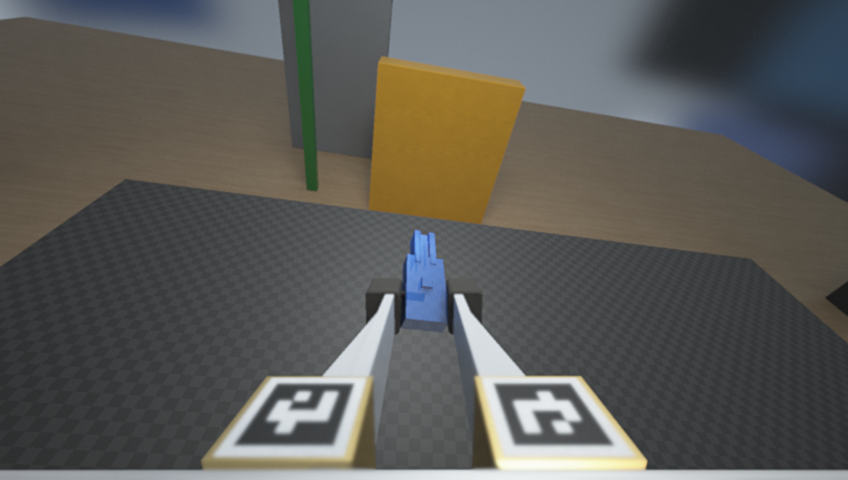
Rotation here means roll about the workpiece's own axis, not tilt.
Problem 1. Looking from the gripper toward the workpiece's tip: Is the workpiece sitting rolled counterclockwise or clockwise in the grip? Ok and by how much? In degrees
clockwise, 16°
